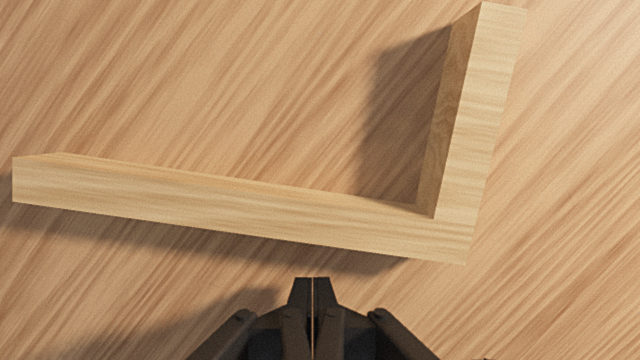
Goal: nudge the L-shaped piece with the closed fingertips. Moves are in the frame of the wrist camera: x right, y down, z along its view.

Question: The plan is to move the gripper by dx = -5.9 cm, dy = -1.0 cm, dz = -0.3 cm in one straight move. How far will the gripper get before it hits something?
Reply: All the way
